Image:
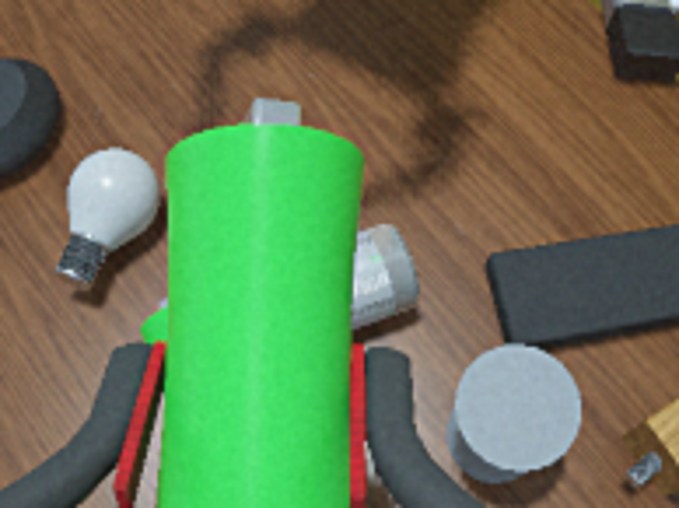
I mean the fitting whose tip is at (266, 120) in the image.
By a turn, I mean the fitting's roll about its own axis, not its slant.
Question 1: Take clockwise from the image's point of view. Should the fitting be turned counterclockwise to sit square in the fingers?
yes
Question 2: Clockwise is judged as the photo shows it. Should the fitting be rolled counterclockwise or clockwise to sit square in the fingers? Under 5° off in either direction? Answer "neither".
counterclockwise
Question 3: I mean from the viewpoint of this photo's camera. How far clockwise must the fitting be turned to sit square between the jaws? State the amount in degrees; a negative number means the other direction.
-17
